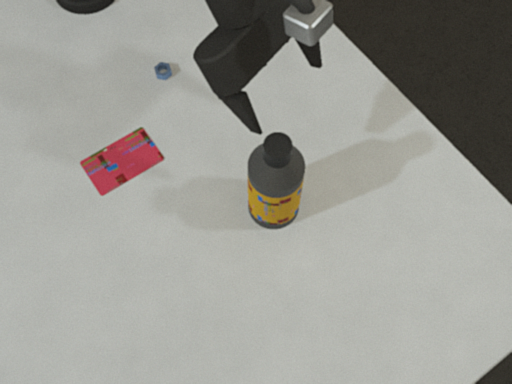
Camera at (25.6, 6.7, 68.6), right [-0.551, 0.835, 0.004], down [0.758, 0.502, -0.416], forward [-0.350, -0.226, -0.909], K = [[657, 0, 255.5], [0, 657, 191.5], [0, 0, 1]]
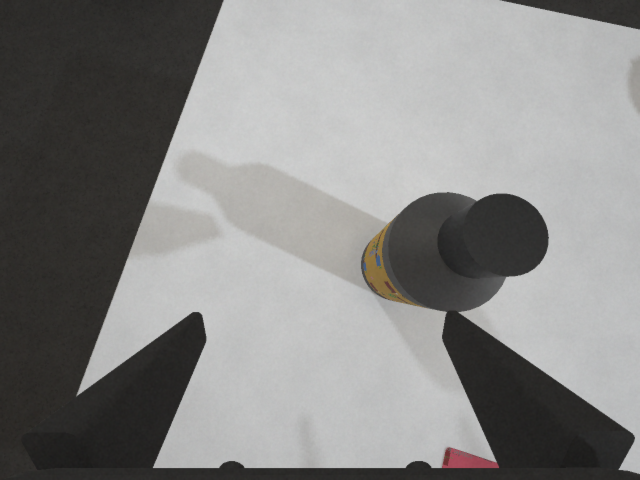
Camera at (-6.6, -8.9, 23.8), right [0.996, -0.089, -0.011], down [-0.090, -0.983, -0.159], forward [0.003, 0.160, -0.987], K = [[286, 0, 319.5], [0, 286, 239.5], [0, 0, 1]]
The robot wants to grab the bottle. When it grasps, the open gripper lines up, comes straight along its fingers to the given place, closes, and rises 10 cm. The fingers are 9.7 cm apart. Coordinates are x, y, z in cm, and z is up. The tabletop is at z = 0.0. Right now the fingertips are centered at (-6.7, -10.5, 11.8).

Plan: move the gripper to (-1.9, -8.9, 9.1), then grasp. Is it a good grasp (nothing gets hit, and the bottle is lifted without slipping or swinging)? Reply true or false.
true

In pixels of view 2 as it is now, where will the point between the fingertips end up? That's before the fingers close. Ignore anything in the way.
(415, 277)

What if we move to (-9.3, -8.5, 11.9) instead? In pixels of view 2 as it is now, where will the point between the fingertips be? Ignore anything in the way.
(257, 281)

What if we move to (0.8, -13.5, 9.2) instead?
(485, 367)

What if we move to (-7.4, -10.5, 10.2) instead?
(309, 322)

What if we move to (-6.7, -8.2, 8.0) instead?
(319, 272)
